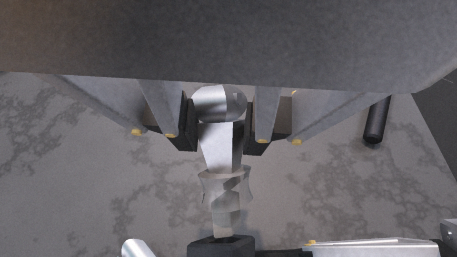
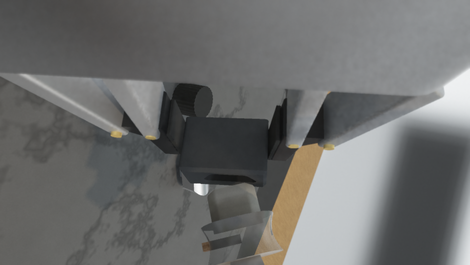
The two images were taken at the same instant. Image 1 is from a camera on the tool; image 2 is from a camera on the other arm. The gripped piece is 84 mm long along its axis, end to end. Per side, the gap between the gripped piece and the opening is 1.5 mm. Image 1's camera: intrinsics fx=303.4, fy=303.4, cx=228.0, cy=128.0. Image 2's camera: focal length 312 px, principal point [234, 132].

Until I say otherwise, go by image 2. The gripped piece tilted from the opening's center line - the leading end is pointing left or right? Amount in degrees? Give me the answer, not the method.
17° left
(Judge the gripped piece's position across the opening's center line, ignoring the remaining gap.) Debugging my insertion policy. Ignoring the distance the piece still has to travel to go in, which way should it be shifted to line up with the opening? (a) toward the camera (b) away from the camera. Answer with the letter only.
b
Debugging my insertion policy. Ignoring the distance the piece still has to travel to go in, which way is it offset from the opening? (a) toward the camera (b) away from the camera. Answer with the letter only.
a
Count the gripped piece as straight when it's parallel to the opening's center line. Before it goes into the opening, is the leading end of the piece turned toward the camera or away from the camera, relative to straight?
away
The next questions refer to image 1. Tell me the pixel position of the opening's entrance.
[227, 240]
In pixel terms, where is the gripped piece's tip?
[229, 229]
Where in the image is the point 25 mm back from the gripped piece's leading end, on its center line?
[226, 188]
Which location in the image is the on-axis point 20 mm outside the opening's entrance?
[227, 205]
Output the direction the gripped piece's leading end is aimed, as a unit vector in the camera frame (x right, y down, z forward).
[0.07, 0.99, 0.08]
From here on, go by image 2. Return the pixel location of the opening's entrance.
[229, 178]
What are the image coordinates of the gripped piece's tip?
[230, 188]
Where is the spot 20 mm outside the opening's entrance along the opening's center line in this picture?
[226, 215]
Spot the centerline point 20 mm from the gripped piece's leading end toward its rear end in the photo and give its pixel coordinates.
[238, 226]
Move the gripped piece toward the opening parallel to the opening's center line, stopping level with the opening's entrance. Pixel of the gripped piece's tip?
[230, 177]
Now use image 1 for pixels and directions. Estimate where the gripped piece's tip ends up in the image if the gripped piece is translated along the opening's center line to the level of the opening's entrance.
[229, 240]
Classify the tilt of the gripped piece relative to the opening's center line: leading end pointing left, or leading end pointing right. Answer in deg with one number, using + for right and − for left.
6
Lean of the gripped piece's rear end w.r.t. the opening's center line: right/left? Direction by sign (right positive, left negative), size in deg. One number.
-6
